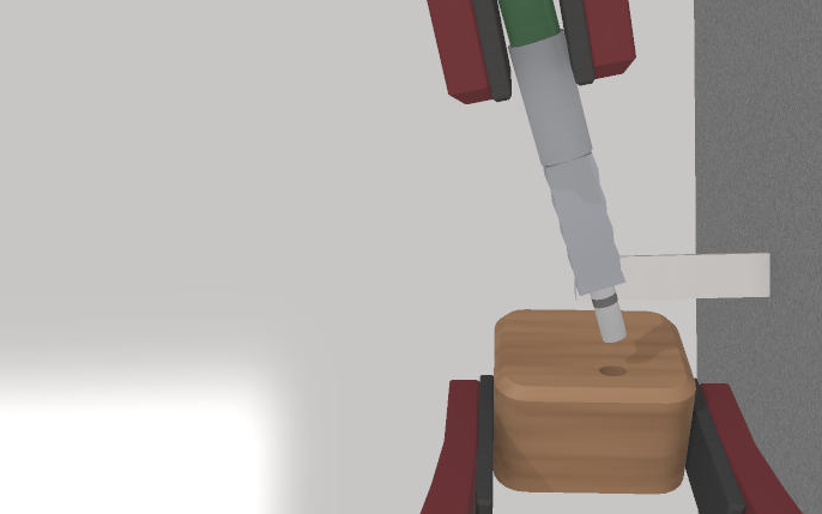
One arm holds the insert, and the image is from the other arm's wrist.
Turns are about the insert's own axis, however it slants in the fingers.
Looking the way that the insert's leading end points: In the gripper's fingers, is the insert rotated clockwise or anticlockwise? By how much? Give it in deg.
Anticlockwise, 7°
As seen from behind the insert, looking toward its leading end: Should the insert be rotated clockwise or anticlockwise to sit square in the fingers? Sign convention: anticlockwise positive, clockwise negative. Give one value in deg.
-7
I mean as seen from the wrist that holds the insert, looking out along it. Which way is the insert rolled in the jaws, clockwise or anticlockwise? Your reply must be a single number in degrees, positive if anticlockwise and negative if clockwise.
7
